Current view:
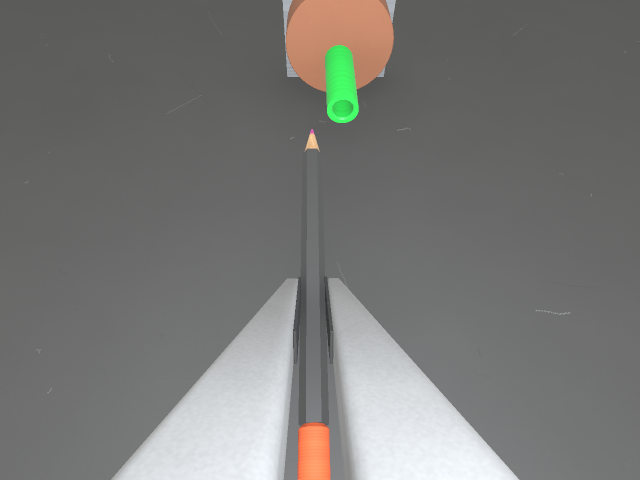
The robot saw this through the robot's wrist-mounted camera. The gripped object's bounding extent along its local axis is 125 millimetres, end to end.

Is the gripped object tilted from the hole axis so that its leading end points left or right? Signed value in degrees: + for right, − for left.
0

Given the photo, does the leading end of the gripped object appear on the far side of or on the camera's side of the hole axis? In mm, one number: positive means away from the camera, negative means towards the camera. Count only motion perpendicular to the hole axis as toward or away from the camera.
4.1
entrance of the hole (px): (342,110)
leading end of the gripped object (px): (312,129)
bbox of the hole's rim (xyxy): [332, 101, 353, 118]
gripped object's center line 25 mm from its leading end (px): (312,172)
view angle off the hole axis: 36 degrees
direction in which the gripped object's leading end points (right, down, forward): [-0.02, -0.81, 0.58]
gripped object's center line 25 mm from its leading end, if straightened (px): (312,172)
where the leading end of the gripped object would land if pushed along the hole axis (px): (312,119)
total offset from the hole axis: 13.8 mm
